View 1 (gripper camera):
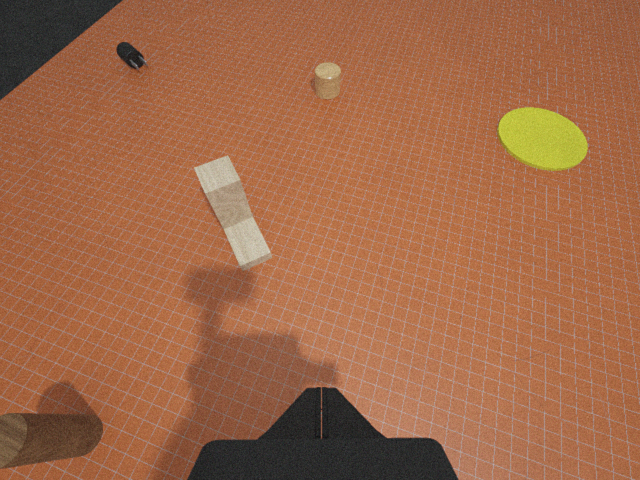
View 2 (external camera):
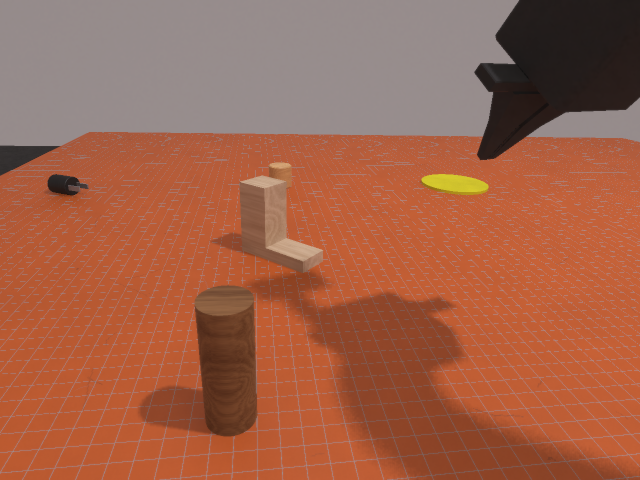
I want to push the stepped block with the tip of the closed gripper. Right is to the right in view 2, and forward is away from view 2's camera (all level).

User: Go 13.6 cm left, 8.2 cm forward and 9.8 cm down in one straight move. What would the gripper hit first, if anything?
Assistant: Nothing
